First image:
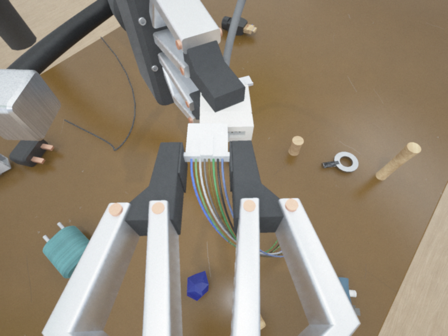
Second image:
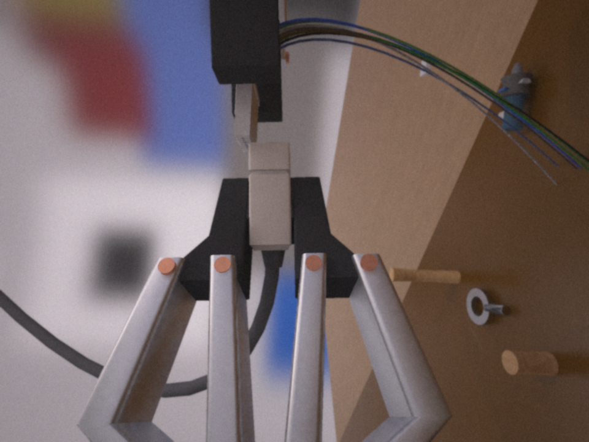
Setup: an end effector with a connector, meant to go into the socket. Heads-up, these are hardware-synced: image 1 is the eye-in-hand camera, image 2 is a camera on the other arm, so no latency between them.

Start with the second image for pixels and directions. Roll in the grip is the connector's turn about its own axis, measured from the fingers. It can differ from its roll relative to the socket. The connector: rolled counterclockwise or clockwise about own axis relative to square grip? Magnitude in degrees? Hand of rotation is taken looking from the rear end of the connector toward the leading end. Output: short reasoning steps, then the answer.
Across its leading end, its midline runs from [239, 144] to [253, 145]
Square in the fingers, that would run from [239, 144] to [253, 145]
So it's rolled about 0°
So: 0°

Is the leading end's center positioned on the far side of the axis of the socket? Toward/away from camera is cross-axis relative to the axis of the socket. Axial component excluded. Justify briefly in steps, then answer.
The second image: leading end at [246, 144], socket at [271, 154]
The first image: leading end at [208, 125], socket at [226, 134]
Let g be the gap along the axis, d the offset away from the second image's camera, and s the offset to the right in the second image
s ≈ -8.6 mm
In the second image it looks 3.0 mm out along the axis: 0.96 g - 0.28 d - 0.01 s = 3.0
In the first image it looks -8.8 mm across the axis (right is positive): 1.0 d + 0.05 s = -8.8
Solving: g = 0.6 mm, d = -8.4 mm
So: No

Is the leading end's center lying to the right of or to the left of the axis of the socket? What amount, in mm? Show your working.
Leading end at [246, 144], socket at [271, 154]
Gap along the axis ≈ 0.6 mm
Pushed straight in, it lands at [246, 146]
Its miss has a component of 25.5 px left
Scale that way ≈ 2.98 px/mm
Offset = 25.5 / 2.98 = 8.6 mm
So: Left, 8.6 mm

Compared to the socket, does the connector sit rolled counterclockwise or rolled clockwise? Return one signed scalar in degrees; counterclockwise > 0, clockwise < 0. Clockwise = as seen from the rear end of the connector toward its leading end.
1

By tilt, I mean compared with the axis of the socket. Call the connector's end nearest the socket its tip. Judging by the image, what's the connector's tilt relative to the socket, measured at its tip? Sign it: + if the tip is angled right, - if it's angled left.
-3°

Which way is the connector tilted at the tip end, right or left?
Left
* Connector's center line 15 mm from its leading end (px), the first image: [207, 151]
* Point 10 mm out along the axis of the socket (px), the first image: [227, 150]
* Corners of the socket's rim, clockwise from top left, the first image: [207, 132], [245, 131], [244, 137], [208, 138]
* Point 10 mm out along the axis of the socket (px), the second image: [271, 126]
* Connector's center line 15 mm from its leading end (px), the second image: [248, 99]
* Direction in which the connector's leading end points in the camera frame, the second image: [-0.04, 1.00, -0.04]
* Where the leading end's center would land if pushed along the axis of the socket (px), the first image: [208, 125]
